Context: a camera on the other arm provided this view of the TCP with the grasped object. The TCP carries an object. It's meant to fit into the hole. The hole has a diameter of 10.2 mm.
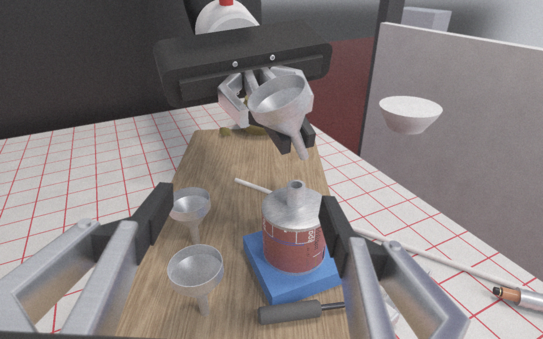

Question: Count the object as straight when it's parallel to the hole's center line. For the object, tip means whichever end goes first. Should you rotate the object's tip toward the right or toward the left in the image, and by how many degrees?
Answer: Toward the left, 20°
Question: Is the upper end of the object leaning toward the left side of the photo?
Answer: Yes
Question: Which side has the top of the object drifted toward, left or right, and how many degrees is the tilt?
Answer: Left, 20°
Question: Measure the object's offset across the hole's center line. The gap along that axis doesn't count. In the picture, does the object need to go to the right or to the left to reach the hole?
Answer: It needs to go to the left.
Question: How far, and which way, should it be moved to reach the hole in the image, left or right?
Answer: 5.6 mm left
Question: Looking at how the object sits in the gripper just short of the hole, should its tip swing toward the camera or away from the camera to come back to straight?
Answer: Its tip should swing 13° toward the camera.
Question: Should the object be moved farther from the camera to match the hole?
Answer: Yes
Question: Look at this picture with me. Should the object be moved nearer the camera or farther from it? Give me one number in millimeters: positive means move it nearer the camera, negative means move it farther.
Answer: -3.6 mm
